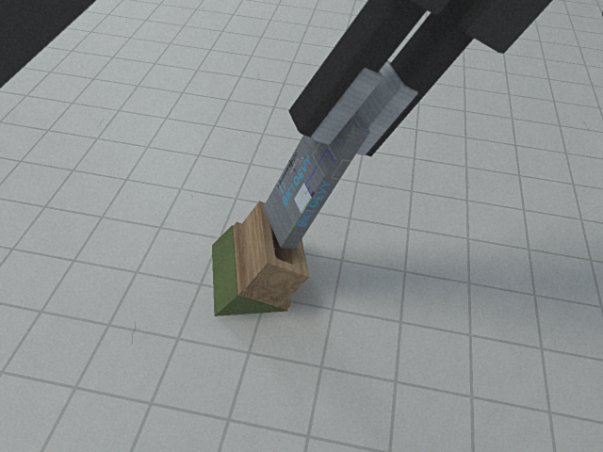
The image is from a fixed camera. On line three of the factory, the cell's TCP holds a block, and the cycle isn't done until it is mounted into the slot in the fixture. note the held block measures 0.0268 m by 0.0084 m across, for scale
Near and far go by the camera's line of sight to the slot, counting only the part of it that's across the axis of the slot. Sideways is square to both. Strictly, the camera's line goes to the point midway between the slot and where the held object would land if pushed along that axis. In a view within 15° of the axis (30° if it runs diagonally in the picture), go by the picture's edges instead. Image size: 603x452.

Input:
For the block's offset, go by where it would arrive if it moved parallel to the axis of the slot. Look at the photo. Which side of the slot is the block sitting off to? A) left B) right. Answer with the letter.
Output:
A
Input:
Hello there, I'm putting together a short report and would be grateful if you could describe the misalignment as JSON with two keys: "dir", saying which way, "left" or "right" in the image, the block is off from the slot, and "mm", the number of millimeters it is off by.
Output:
{"dir": "left", "mm": 4.7}
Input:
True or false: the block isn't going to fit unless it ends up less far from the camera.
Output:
True
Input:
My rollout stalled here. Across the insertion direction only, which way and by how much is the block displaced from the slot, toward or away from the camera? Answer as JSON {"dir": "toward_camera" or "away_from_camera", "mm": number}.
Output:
{"dir": "away_from_camera", "mm": 1.8}
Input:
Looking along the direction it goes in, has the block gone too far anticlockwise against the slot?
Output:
Yes
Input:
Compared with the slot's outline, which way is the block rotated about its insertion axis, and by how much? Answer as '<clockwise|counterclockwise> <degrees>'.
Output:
counterclockwise 13
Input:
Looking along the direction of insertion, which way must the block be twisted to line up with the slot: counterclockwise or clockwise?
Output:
clockwise
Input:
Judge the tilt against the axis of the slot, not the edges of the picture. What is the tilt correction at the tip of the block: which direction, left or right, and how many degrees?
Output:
Left, 7°
